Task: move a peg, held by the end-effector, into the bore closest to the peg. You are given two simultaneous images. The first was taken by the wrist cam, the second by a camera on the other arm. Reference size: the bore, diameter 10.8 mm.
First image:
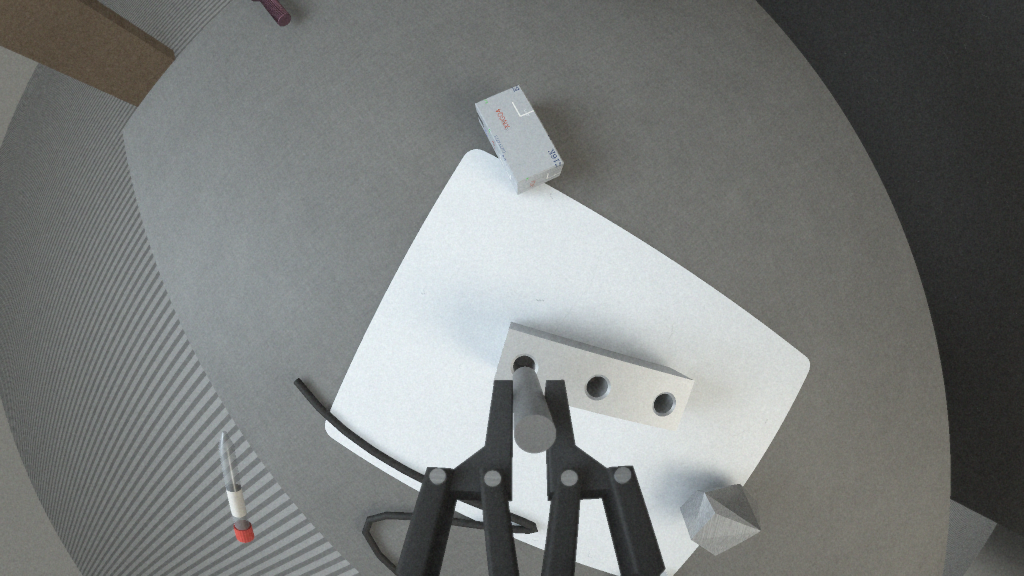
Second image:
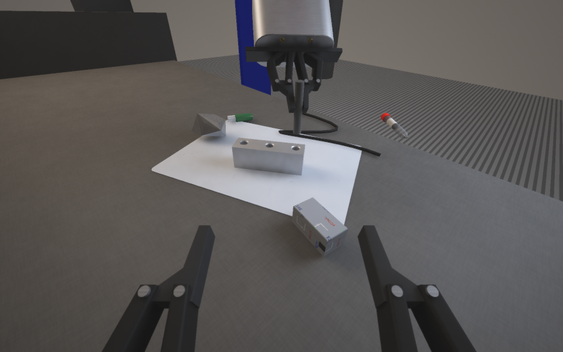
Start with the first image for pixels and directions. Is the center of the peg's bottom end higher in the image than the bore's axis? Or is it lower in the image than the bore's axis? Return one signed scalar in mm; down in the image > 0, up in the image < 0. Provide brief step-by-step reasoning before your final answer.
Tip at x=524, y=379, bore at x=524, y=367
Gap along the axis ≈ 23.5 mm
Pushed straight in, it lands at x=524, y=367
Its miss has a component of 0.0 px up in the image
Scale that way ≈ 2.05 px/mm
Offset = 0.0 / 2.05 = 0.0 mm
Answer: 0.0

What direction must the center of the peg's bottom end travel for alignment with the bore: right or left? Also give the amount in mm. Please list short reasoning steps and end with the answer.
Tip at x=524, y=379, bore at x=524, y=367
Gap along the axis ≈ 23.5 mm
Pushed straight in, it lands at x=524, y=367
Its miss has a component of 0.0 px right
Scale that way ≈ 2.1 px/mm
Offset = 0.0 / 2.1 = 0.0 mm
Answer: 0.0 mm

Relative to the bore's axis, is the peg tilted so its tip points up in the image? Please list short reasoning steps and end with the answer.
Tip at x=524, y=379
50 mm back along its center line: x=531, y=415
If it were straight, that would be at x=527, y=420
The difference has a component of 4.3 px up in the image
At about 3.23 px/mm, that's 4.3 / 3.23 = 1.3 mm
Its back end leans asin(1.3 / 50) = 1° that way, so its tip points down in the image
Answer: no

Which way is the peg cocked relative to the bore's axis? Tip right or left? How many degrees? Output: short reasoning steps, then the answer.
Tip at x=524, y=379
50 mm back along its center line: x=531, y=415
If it were straight, that would be at x=527, y=420
The difference has a component of 4.6 px right
At about 3.49 px/mm, that's 4.6 / 3.49 = 1.3 mm
Its back end leans asin(1.3 / 50) = 1° that way, so its tip points left
Answer: 1° left

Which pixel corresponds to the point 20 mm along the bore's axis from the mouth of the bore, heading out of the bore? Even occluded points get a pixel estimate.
x=524, y=377

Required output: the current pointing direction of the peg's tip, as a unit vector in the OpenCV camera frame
[-0.03, 0.00, 1.00]

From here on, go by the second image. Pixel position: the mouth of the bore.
x=295, y=148

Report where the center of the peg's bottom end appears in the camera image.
x=297, y=132

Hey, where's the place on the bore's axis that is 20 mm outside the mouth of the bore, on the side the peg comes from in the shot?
x=296, y=134

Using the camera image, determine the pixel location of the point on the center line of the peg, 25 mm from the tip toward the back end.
x=297, y=114

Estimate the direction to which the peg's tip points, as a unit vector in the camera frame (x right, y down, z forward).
[-0.01, 0.78, 0.63]

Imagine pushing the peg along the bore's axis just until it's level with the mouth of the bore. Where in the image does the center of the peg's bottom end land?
x=295, y=148
